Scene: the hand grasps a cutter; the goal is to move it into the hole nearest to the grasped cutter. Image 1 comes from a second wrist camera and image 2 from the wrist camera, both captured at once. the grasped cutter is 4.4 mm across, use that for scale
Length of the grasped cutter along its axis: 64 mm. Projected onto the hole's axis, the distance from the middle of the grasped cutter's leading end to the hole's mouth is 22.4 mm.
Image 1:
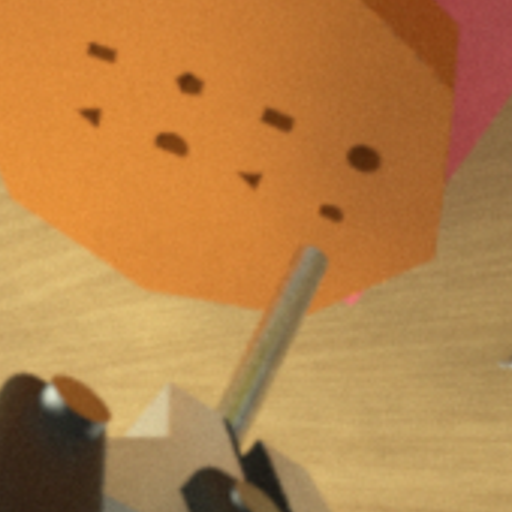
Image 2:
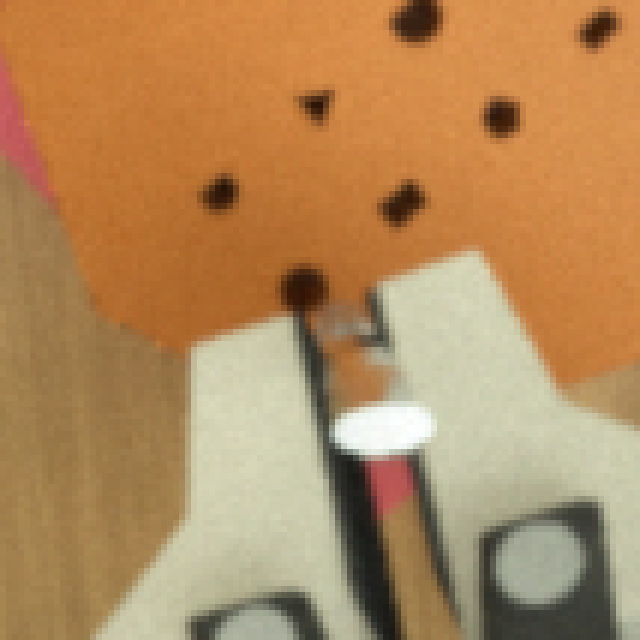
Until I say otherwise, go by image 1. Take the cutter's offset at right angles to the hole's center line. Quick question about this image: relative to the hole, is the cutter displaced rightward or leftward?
It's displaced leftward.
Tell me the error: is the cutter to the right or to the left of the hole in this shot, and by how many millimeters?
To the left, 3.2 millimeters
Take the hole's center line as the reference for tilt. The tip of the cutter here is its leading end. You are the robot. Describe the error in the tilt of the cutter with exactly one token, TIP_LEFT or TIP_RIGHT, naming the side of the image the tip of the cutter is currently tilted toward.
TIP_RIGHT
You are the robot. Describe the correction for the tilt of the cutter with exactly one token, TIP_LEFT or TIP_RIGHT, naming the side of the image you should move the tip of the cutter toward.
TIP_LEFT
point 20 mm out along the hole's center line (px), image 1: [338, 260]
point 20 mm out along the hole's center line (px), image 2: [300, 334]
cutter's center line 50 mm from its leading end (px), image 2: [368, 391]
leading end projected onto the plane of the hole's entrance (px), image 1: [344, 141]
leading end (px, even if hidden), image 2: [342, 326]
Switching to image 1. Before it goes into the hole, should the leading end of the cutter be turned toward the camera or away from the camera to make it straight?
away
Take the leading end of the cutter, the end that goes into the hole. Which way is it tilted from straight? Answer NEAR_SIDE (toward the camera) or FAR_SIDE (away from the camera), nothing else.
NEAR_SIDE
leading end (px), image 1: [312, 255]
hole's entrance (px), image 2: [303, 290]
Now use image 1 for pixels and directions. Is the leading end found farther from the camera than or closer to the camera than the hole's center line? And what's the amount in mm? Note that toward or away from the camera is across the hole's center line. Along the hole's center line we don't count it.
closer, 2.2 mm
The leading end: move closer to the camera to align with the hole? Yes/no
no
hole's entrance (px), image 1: [363, 159]
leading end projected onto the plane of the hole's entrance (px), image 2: [340, 278]
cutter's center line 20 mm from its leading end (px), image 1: [247, 388]
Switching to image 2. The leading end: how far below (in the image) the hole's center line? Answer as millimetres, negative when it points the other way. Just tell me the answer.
-1.5
